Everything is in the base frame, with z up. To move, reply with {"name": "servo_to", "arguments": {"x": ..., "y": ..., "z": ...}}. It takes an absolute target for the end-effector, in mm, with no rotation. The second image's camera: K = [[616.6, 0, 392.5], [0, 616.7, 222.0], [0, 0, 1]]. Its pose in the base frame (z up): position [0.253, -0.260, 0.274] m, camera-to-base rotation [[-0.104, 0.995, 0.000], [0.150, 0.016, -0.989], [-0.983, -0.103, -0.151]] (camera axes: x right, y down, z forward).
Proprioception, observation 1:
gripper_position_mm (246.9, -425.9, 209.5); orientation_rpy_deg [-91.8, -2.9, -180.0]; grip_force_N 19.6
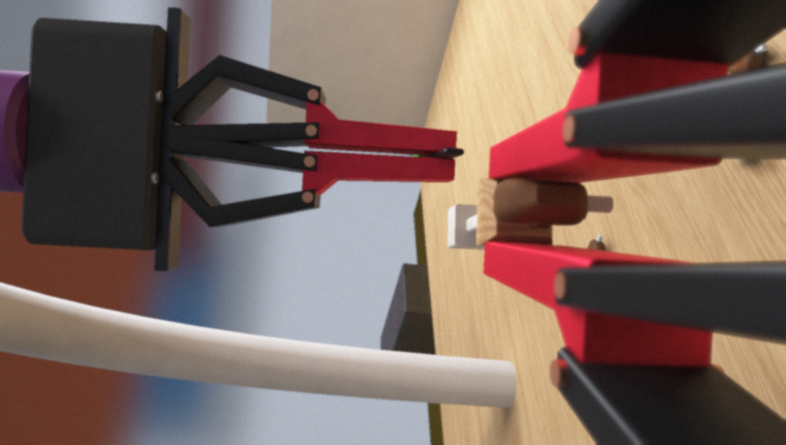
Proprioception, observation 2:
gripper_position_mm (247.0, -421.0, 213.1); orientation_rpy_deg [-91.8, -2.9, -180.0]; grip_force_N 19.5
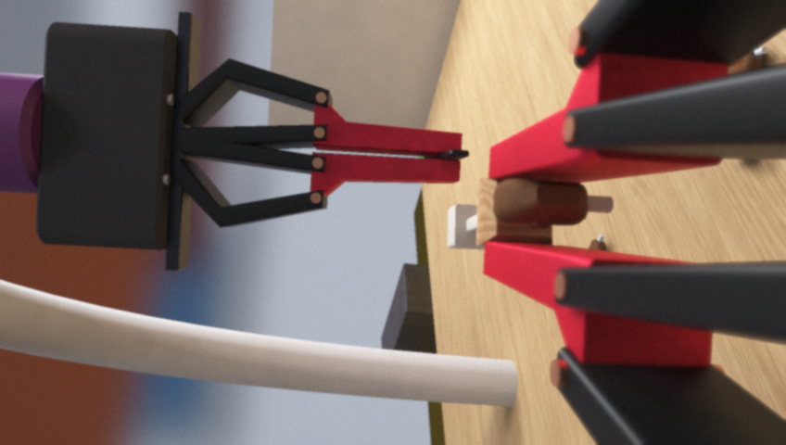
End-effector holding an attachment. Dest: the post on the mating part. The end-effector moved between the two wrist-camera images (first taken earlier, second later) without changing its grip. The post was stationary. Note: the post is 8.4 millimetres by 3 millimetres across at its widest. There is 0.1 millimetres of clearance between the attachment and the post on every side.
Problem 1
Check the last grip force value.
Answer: 19.5 N
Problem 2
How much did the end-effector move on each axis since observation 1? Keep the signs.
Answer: (0.1, 4.9, 3.6)
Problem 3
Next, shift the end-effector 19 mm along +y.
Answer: {"name": "servo_to", "arguments": {"x": 247.0, "y": -402.0, "z": 213.1}}
